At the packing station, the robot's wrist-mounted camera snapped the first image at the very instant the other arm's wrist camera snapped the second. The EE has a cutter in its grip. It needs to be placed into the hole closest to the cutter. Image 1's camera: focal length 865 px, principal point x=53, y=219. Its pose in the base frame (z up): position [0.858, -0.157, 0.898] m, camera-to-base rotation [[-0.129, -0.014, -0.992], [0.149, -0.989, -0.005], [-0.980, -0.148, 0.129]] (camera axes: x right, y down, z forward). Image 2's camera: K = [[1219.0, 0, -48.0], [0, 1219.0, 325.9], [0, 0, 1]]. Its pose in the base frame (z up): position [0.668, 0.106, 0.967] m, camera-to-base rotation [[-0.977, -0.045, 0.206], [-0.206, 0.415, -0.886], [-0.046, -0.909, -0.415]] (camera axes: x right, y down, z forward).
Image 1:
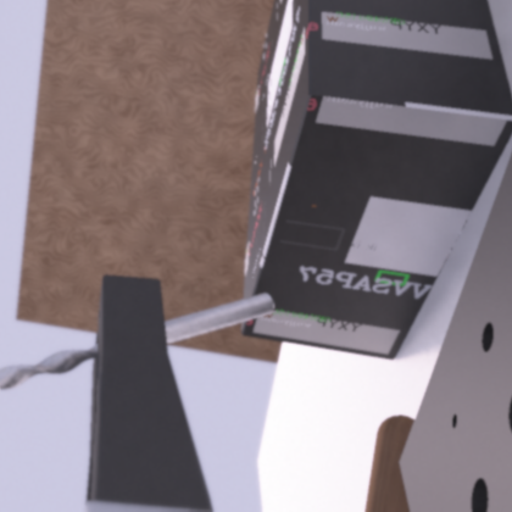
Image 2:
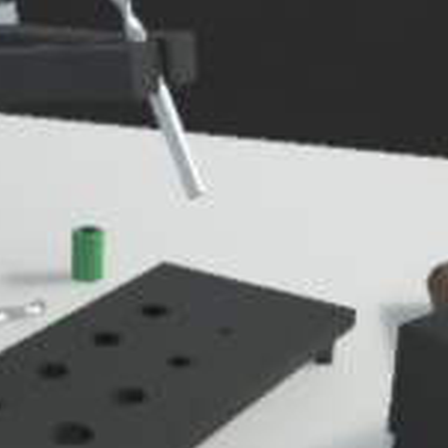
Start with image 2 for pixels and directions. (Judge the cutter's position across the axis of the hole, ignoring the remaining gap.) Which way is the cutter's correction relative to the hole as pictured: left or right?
Left
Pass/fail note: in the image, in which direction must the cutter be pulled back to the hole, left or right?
Left
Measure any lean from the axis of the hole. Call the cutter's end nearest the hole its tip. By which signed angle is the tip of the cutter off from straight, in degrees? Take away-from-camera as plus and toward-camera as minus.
-23°
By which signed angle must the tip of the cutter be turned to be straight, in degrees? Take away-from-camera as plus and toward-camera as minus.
+23°
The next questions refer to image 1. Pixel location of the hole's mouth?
x=487, y=337
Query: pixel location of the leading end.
x=269, y=302
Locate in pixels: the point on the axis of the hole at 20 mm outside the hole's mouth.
x=384, y=320
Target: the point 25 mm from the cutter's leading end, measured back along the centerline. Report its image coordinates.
x=162, y=333
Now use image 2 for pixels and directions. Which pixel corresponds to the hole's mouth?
x=179, y=362
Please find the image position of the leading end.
x=197, y=196
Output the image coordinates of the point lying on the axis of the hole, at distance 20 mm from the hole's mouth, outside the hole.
x=182, y=287
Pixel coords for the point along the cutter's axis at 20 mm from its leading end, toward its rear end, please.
x=166, y=116
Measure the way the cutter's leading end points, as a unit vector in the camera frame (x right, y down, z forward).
[0.35, 0.94, -0.05]
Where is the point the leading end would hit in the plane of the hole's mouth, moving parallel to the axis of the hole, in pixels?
x=191, y=362
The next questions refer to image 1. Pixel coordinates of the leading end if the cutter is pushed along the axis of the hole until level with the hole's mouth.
x=482, y=336
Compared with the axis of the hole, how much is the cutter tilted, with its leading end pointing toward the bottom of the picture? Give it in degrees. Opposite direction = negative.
-22
